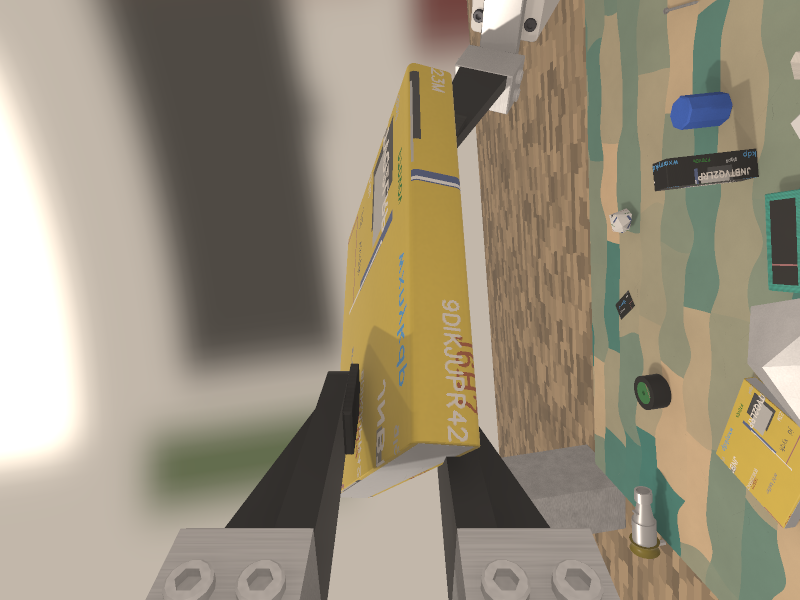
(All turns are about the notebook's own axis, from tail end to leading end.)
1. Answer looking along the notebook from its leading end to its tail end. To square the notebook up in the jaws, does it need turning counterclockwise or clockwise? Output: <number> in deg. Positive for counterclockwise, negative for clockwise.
-16

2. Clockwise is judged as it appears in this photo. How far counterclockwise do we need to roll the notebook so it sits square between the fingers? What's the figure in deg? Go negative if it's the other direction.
+16

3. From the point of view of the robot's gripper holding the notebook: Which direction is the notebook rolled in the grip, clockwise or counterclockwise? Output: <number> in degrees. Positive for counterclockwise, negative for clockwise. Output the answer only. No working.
-16
